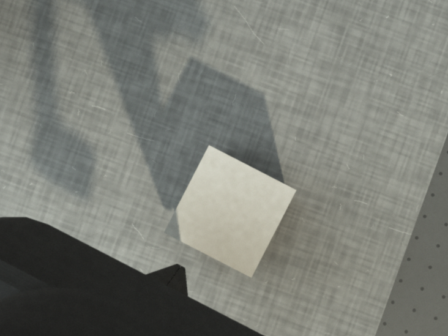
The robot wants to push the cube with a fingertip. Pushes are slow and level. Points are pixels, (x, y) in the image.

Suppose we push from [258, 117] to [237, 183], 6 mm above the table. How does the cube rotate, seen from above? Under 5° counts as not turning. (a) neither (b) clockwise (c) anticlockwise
a
